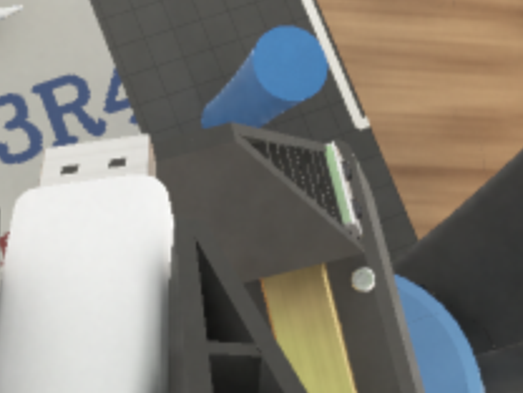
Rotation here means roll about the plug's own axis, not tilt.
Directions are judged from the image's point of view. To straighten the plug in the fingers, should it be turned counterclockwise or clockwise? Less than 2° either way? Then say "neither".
Clockwise
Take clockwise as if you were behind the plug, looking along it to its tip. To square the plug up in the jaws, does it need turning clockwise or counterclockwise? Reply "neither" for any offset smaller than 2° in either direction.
Clockwise
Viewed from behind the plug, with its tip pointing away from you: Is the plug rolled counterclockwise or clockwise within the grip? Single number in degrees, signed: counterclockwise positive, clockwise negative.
14
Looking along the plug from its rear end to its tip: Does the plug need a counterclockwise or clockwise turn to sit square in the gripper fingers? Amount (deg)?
Clockwise, 14°
